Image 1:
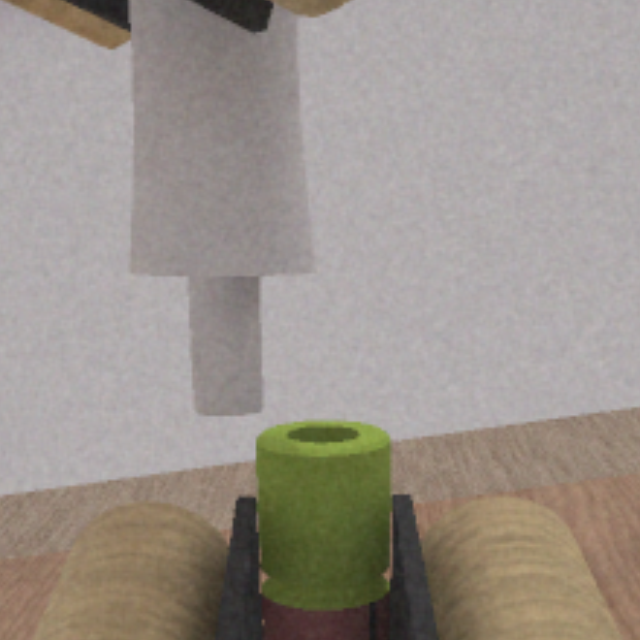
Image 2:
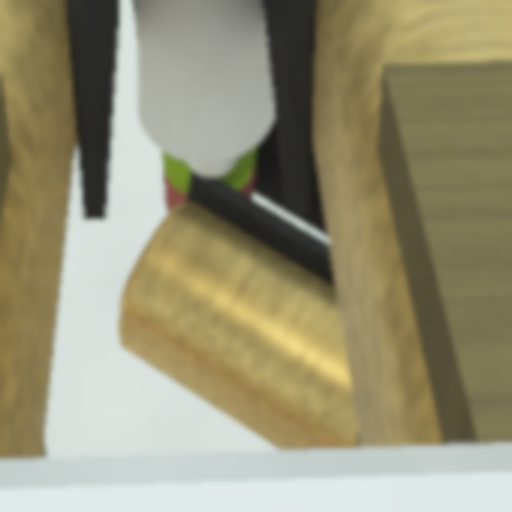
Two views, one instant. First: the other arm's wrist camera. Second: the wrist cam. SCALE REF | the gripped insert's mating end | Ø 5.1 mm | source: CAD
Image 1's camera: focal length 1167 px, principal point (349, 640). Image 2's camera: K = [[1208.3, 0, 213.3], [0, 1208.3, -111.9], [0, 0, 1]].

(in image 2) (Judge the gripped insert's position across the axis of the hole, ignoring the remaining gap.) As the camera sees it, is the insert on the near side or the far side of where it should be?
the near side
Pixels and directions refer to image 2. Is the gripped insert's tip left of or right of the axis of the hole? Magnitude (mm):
right, 0.4 mm
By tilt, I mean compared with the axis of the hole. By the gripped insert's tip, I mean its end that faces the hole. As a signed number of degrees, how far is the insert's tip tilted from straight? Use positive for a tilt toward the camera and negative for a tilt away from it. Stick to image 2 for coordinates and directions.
+2°
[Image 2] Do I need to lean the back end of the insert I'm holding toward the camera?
Yes.
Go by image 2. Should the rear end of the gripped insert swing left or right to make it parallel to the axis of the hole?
right
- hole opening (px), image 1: (323, 434)
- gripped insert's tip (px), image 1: (228, 411)
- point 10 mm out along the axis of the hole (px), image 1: (320, 301)
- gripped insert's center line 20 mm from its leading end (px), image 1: (217, 112)
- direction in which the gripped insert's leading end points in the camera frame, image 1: [0.00, 0.94, 0.34]
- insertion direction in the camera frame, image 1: [0.01, 0.92, 0.40]
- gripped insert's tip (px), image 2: (211, 155)
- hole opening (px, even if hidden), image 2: (207, 98)
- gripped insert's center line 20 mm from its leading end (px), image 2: (200, 35)
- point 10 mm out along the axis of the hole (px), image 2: (207, 45)
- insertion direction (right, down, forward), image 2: [0.00, 0.66, 0.76]
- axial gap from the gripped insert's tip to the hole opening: 2.9 mm
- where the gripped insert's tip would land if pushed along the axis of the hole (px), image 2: (211, 169)
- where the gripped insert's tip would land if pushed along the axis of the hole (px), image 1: (230, 449)
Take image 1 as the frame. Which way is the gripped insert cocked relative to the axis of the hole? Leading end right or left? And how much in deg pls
left, 1°
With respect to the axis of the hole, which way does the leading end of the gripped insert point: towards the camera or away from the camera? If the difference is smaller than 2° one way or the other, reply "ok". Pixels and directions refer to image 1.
towards
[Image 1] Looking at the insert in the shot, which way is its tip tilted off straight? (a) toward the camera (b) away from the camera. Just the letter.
a
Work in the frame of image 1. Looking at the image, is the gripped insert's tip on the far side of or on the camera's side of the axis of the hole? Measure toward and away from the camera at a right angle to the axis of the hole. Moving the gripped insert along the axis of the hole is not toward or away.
camera's side
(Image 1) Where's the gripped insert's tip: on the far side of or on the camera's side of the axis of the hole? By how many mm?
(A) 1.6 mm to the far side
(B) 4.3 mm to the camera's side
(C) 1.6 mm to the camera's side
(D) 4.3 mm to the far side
B
